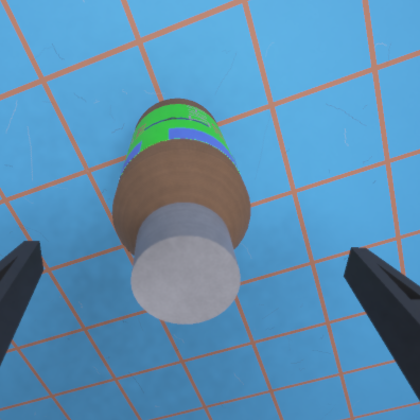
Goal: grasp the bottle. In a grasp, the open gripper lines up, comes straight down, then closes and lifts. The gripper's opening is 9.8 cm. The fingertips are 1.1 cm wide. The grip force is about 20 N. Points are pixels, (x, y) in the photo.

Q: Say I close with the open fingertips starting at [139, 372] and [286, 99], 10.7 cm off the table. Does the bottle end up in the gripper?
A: Yes.
